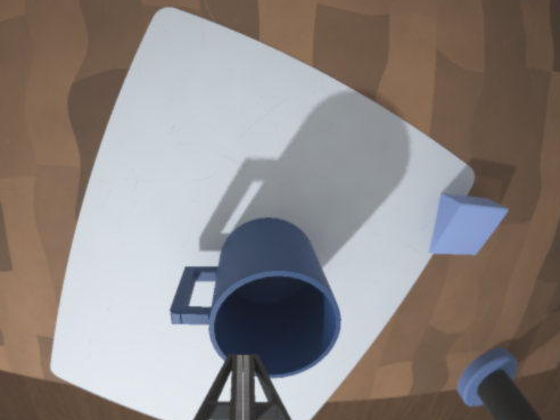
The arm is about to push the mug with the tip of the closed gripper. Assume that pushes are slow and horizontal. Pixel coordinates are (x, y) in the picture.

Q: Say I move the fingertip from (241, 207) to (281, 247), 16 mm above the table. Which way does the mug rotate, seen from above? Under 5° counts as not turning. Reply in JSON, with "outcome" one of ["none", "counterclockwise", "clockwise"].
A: {"outcome": "clockwise"}
